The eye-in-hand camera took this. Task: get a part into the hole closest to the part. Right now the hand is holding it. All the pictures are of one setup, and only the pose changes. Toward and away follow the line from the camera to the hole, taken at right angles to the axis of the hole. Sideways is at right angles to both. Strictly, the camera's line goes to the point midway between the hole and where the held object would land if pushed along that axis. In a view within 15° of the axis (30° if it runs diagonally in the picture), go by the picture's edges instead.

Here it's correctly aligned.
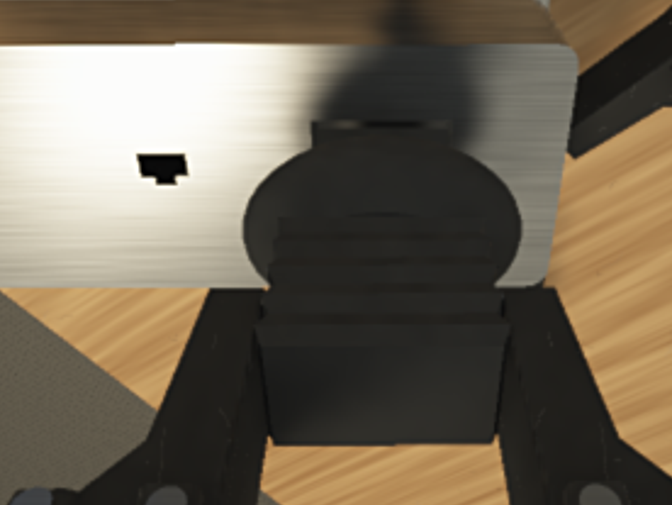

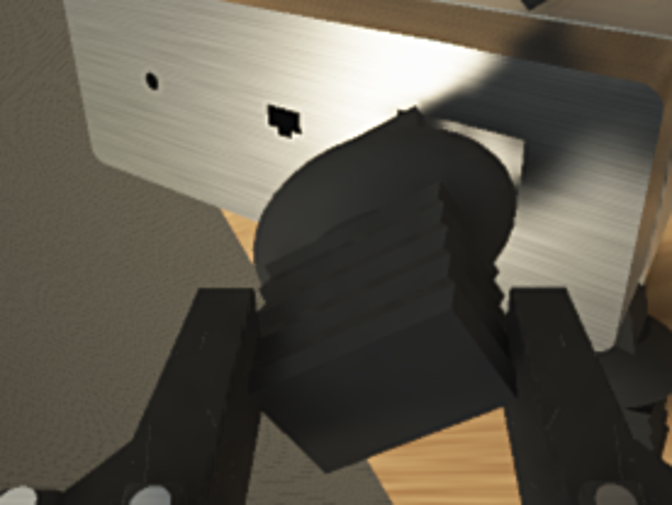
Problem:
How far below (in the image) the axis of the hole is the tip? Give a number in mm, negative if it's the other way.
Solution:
-12.0
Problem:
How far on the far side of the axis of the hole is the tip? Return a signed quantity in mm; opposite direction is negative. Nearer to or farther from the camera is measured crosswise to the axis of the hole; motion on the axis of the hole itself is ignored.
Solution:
7.8
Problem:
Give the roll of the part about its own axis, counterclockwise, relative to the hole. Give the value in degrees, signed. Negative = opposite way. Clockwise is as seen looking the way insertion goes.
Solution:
30
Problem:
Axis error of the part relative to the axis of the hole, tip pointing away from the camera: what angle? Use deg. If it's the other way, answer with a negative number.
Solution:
18
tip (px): [381, 164]
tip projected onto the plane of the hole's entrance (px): [404, 147]
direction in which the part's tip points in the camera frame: [0.00, -0.49, 0.87]
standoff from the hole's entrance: 10.9 mm

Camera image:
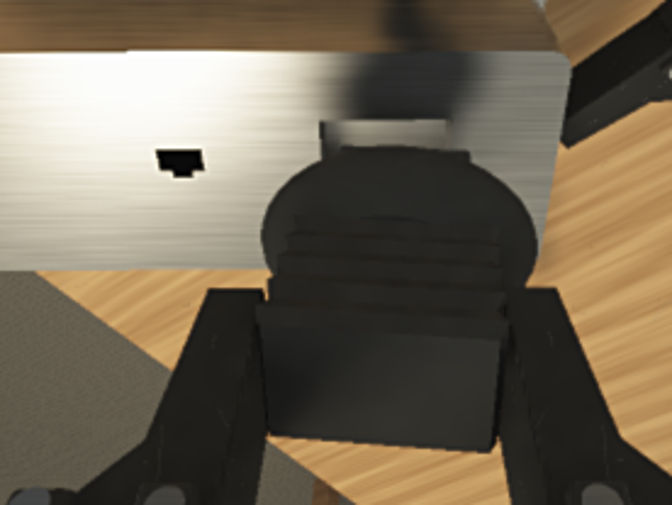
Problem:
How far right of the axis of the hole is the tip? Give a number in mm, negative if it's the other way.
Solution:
4.6
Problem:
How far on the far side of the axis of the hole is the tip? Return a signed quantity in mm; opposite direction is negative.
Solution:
0.3
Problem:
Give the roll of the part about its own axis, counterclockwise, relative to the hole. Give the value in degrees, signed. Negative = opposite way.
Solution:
0
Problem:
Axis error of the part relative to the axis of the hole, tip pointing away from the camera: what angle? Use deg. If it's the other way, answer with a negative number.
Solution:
10
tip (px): [404, 185]
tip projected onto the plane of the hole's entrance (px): [403, 159]
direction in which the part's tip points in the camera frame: [0.09, -0.39, 0.91]
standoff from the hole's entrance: 10.7 mm

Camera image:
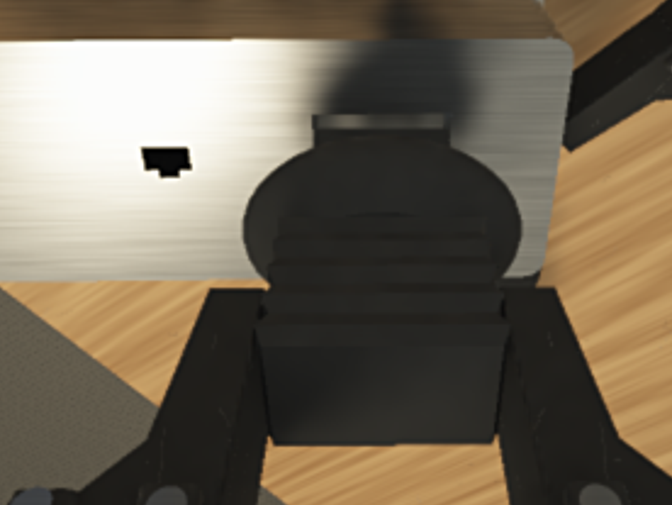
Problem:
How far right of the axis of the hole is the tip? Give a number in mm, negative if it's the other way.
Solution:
0.0
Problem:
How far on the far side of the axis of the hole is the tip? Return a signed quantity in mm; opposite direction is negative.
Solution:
-0.3
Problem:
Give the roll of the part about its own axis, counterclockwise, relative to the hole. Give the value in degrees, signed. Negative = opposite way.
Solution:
0
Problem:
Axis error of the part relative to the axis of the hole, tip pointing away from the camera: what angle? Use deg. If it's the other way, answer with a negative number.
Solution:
0
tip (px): [381, 164]
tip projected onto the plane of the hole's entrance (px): [381, 155]
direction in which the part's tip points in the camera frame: [0.00, -0.49, 0.87]
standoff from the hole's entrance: 4.1 mm

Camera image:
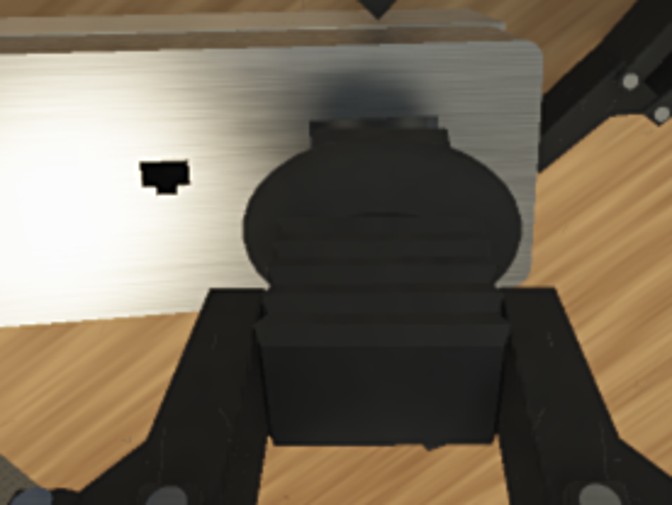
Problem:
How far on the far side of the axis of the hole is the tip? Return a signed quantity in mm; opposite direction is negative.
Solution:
-3.3
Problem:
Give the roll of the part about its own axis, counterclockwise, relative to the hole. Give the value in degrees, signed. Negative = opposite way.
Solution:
1
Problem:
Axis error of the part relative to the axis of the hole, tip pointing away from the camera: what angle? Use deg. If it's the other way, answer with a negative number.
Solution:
-10
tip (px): [381, 164]
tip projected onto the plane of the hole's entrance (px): [375, 149]
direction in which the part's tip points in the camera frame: [0.00, -0.49, 0.87]
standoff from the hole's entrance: 12.3 mm

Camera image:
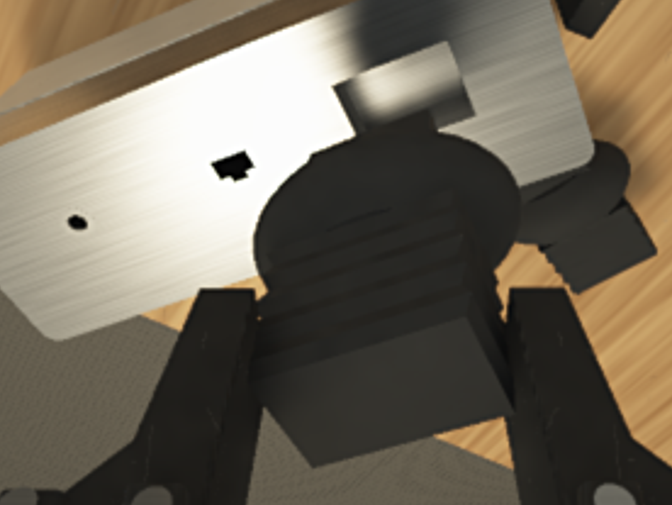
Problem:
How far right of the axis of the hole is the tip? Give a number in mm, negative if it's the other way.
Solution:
-5.5
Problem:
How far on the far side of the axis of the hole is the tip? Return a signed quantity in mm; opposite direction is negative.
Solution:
3.6
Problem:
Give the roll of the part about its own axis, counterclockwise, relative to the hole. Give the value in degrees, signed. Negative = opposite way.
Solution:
1
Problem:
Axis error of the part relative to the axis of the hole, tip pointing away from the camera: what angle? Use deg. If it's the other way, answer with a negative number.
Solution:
0
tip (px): [385, 163]
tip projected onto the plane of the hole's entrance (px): [384, 113]
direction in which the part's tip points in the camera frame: [0.01, -0.49, 0.87]
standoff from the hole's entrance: 25.8 mm

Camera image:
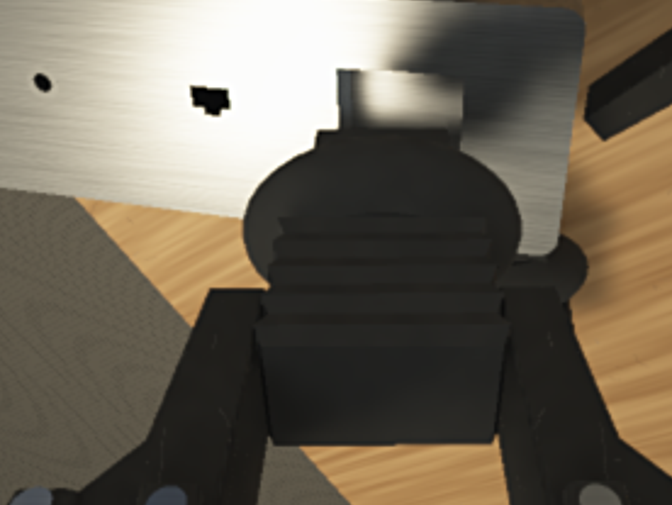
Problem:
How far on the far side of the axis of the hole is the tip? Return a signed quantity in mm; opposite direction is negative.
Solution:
4.8
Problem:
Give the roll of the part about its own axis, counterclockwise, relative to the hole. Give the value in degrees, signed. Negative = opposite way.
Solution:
0
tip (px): [381, 164]
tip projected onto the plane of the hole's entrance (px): [396, 131]
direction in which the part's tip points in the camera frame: [0.00, -0.49, 0.87]
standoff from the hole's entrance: 18.0 mm

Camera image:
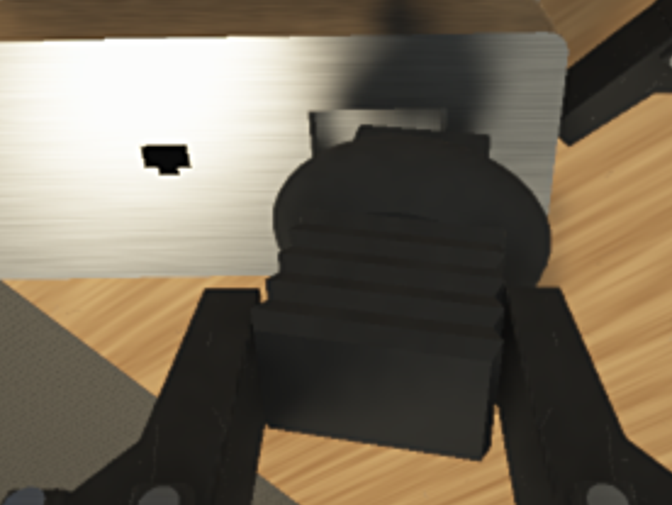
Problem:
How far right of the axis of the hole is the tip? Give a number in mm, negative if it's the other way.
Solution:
10.9
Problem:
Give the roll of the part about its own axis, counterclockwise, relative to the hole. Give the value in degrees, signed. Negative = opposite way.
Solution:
-1
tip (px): [423, 166]
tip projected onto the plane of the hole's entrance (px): [422, 152]
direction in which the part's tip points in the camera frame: [0.18, -0.49, 0.86]
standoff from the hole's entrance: 6.3 mm
